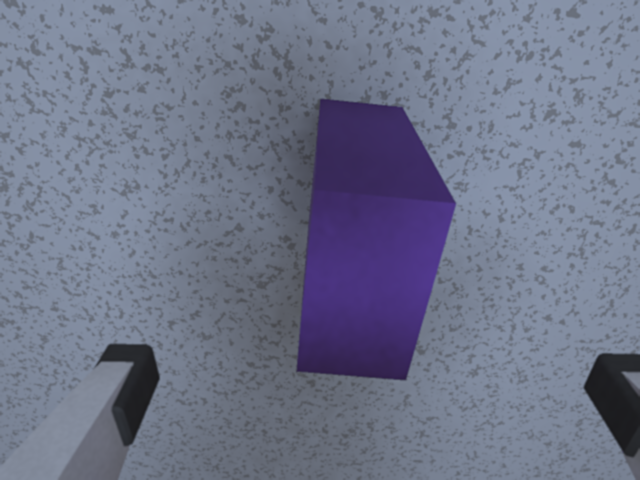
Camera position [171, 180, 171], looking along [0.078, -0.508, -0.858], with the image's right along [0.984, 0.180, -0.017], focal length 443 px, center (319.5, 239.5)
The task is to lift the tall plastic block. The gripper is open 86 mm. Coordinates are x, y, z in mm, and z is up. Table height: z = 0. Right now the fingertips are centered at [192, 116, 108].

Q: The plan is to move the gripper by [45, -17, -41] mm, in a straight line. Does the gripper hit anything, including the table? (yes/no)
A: yes
